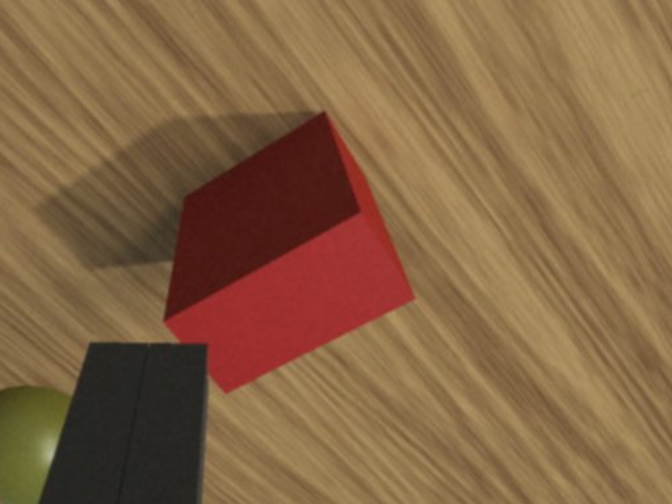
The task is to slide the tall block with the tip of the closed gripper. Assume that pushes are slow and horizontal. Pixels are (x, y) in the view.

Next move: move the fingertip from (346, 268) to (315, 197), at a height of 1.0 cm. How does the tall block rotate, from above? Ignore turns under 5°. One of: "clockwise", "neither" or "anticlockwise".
anticlockwise
